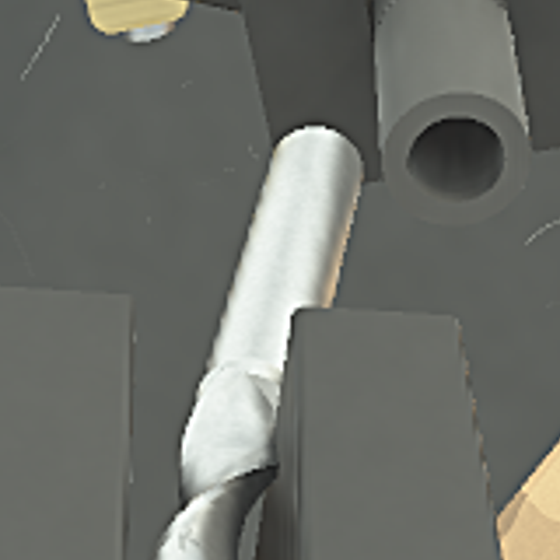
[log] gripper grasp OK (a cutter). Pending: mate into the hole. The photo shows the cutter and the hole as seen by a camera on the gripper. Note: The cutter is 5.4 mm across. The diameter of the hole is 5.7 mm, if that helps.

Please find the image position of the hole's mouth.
[456, 160]
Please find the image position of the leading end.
[317, 165]
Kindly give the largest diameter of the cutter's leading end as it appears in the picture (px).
73 px
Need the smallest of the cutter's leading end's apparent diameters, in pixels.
66 px
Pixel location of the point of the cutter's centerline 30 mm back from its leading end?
[244, 427]
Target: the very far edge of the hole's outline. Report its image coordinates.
[458, 202]
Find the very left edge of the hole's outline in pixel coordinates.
[408, 164]
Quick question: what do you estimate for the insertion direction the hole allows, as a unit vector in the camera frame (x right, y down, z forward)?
[0.09, -0.55, 0.83]
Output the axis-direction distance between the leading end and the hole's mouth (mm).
1 mm
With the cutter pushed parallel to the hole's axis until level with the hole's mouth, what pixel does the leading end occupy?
[317, 154]
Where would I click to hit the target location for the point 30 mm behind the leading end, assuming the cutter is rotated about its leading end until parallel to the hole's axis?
[322, 439]
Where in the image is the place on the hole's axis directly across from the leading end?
[457, 171]
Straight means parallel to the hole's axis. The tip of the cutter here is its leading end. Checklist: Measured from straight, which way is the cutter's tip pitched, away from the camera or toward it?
The tip is pitched 2° away from the camera.
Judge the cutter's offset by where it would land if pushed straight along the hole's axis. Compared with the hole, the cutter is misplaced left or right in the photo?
Left
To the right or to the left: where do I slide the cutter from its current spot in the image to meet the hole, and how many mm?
To the right, 8 mm
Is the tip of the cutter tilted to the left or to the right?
The tip is tilted to the right.
